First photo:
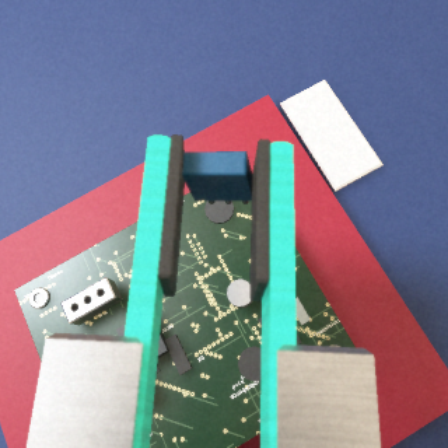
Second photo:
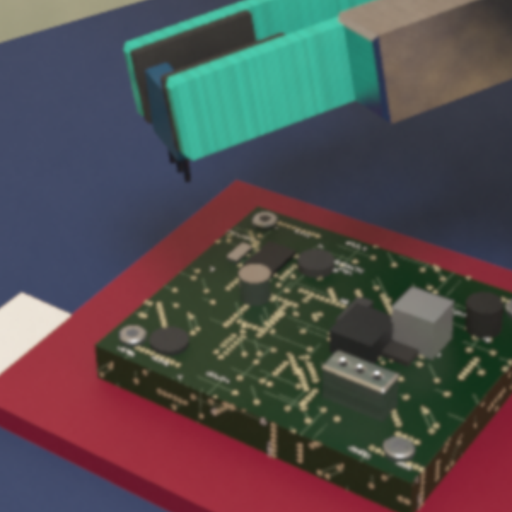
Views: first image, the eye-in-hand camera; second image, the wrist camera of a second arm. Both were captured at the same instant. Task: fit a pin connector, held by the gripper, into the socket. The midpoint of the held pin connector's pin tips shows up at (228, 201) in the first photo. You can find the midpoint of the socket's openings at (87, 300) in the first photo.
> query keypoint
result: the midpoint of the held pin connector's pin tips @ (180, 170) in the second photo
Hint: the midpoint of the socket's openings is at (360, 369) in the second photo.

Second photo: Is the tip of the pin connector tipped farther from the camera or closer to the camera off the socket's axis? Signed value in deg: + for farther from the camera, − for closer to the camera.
4.1
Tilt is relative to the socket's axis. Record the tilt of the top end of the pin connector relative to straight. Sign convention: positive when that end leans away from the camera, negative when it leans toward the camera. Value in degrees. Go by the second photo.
-4.1°
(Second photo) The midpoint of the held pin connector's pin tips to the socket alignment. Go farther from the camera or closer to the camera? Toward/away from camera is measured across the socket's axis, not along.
Closer
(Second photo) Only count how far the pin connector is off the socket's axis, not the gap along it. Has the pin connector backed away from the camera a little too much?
Yes
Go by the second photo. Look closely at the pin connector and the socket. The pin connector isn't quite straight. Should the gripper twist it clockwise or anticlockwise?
anticlockwise
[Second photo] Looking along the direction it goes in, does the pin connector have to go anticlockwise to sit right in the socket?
Yes
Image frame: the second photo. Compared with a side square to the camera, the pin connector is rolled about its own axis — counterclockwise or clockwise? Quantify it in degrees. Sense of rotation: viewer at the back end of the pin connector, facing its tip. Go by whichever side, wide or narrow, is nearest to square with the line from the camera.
Counterclockwise, 19.6 degrees
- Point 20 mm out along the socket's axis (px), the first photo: (58, 290)
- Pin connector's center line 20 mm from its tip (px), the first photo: (214, 163)
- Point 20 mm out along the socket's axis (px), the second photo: (361, 280)
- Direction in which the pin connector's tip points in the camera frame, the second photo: [0.16, 0.81, 0.57]
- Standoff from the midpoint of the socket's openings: 27.6 mm
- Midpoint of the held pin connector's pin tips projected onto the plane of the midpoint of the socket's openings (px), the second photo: (186, 288)
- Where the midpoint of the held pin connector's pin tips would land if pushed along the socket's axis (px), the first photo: (238, 229)
